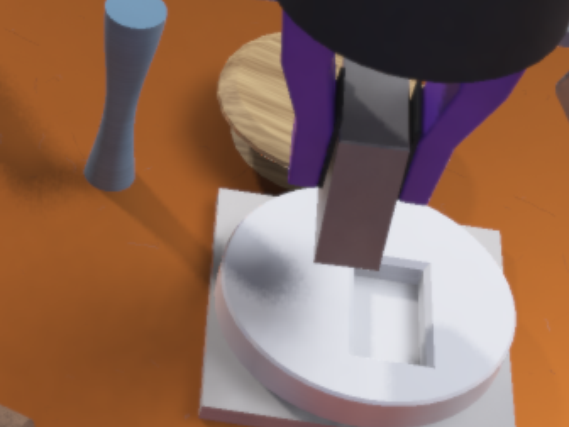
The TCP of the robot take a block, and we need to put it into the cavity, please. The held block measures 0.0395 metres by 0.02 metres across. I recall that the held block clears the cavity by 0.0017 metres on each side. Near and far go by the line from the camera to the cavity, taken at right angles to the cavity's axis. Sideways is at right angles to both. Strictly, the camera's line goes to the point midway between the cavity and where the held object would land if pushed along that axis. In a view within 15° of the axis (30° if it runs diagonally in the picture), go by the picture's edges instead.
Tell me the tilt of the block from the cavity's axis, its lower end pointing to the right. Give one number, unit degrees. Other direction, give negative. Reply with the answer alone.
4

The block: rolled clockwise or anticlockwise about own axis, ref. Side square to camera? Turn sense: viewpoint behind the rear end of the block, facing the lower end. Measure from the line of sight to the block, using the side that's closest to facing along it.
Anticlockwise

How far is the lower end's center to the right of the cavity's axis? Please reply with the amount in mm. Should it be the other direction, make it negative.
-21.6

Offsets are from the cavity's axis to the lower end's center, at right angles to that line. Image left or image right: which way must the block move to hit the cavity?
Image right

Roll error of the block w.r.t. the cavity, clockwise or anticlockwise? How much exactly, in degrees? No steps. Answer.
2° clockwise

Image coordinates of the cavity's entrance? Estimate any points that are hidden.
(391, 307)

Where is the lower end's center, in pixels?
(347, 224)

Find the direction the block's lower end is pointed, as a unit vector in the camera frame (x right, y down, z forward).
[-0.03, 0.65, 0.76]

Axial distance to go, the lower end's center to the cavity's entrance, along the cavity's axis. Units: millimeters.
27.8 mm

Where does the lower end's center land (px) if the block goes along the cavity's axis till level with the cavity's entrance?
(327, 284)

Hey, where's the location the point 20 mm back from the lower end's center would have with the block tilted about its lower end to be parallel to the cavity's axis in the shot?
(362, 177)
